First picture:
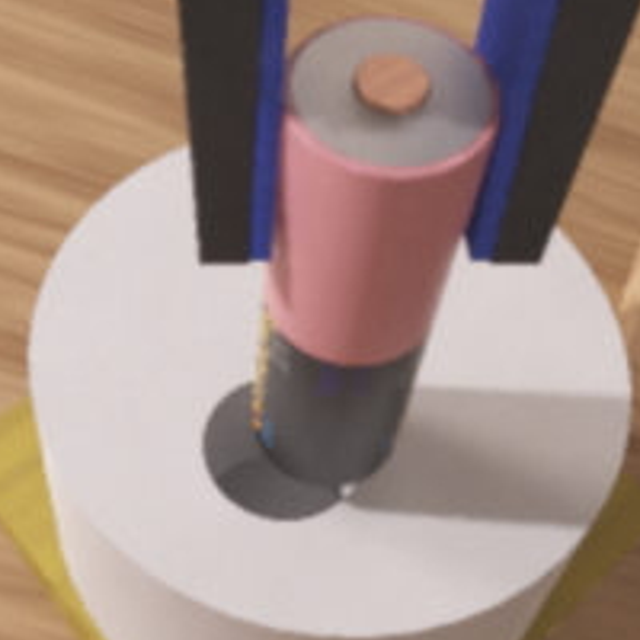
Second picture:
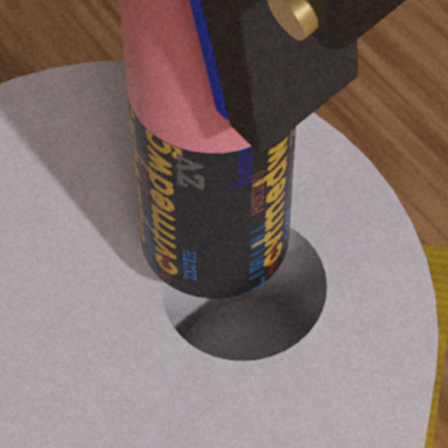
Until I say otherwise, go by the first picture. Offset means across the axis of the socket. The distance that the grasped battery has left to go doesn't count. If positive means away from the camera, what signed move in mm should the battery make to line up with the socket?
-1.4 mm

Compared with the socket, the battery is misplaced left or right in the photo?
Right

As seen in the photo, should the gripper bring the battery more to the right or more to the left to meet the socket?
It should bring it more to the left.

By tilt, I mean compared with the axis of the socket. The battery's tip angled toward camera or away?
away
